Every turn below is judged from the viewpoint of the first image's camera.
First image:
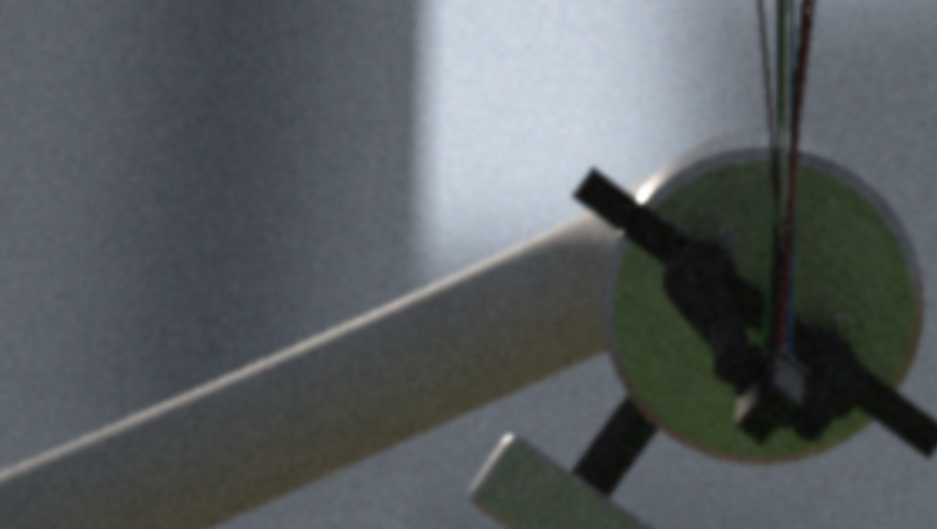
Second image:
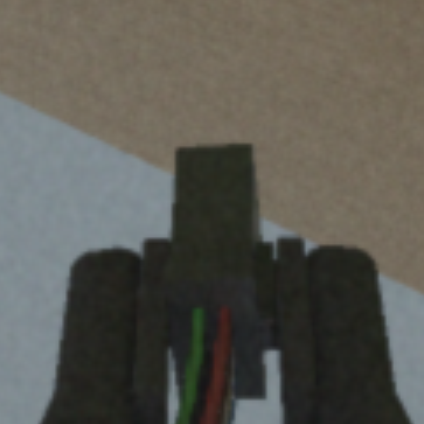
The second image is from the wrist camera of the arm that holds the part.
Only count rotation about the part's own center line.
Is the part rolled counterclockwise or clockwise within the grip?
clockwise
